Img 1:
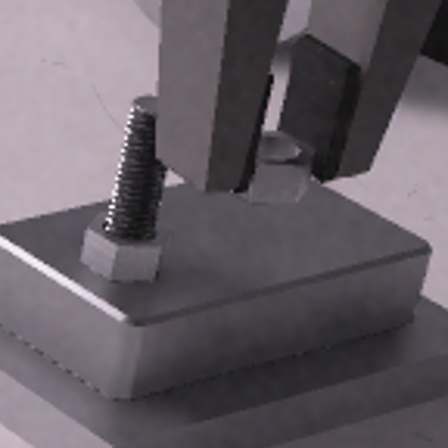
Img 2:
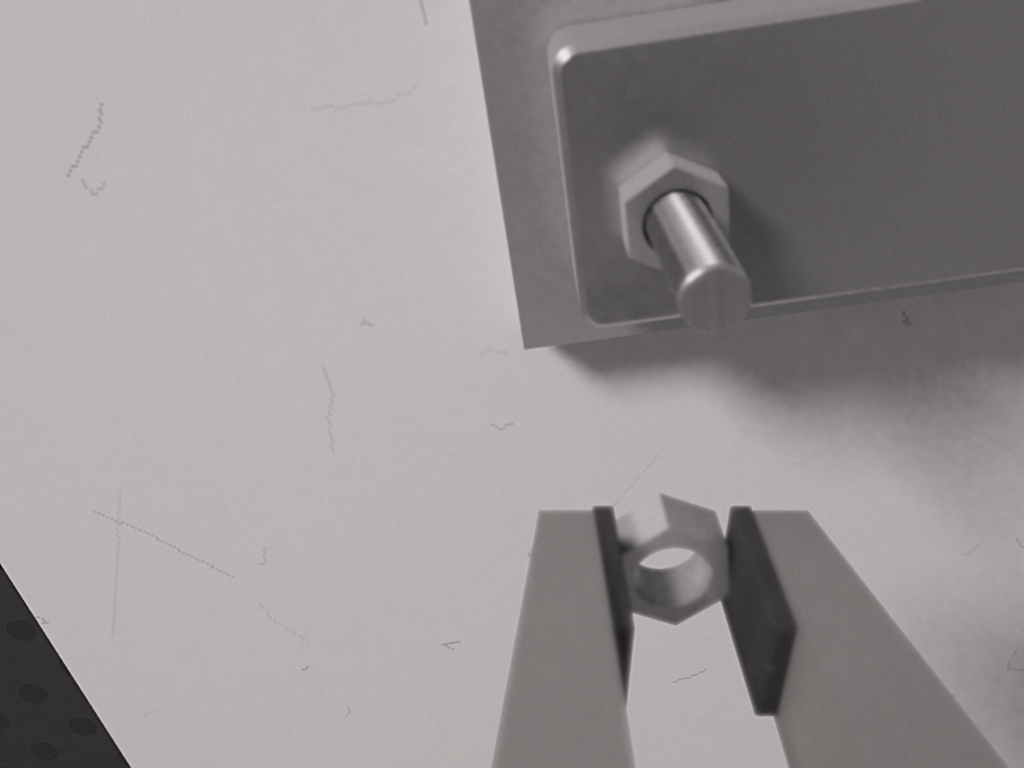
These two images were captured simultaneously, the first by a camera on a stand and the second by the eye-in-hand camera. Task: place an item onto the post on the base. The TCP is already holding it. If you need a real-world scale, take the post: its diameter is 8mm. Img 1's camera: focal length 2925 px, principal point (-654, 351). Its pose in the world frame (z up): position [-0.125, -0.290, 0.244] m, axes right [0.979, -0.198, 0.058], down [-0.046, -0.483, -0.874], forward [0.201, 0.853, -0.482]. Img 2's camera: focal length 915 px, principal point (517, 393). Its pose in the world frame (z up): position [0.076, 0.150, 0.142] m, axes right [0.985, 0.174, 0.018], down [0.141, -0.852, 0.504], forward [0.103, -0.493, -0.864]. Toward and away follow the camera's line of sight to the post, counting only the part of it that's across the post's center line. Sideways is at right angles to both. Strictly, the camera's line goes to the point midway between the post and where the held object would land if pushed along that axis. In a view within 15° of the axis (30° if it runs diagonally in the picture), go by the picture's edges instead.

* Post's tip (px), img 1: (156, 104)
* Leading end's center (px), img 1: (260, 186)
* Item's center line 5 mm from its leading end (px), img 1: (267, 157)
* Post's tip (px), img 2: (715, 300)
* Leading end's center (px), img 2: (662, 540)
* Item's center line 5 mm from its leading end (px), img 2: (669, 568)
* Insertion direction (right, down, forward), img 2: [-0.02, -0.50, 0.86]
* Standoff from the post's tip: 0.2 mm
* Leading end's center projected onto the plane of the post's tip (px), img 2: (662, 539)
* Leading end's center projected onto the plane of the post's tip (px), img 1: (260, 187)
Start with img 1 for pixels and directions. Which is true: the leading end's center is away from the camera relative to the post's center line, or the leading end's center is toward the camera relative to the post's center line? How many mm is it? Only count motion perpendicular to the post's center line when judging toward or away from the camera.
Toward, 26.0 mm
